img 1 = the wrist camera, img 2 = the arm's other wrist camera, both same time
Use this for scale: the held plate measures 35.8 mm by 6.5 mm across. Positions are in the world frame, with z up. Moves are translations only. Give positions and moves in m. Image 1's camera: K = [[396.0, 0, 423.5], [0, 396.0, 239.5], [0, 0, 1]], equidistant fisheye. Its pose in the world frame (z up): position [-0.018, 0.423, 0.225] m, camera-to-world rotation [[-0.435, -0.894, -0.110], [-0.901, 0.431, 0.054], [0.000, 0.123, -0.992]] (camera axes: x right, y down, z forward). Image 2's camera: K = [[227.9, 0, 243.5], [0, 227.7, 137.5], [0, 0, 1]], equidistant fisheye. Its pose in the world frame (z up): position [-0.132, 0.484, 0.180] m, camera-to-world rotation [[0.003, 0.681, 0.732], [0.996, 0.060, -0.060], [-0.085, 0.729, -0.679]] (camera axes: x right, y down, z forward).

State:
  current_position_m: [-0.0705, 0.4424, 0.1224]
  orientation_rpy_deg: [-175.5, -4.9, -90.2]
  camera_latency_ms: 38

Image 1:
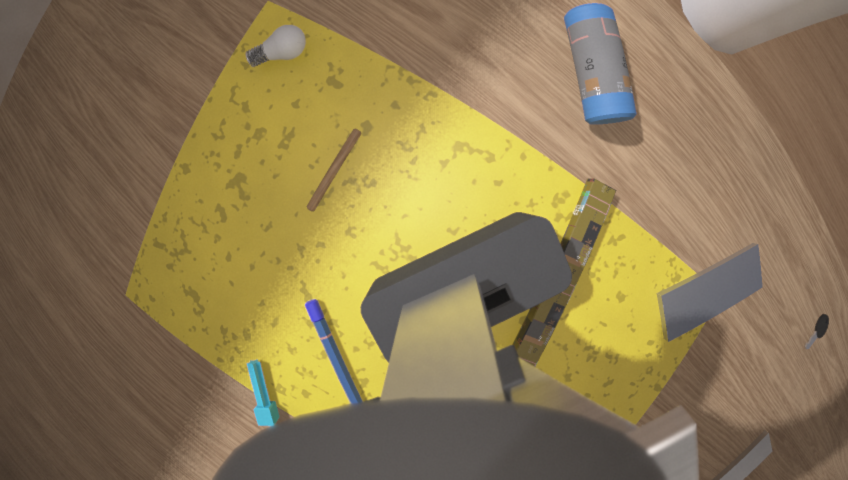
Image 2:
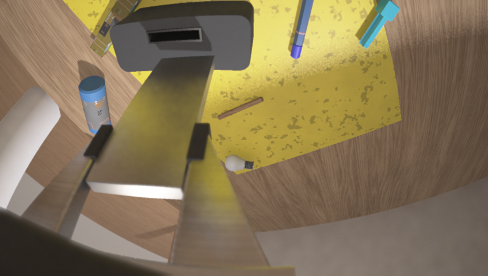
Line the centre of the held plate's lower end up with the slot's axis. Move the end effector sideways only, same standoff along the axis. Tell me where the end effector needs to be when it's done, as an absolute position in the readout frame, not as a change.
[-0.0859, 0.4318, 0.1224]
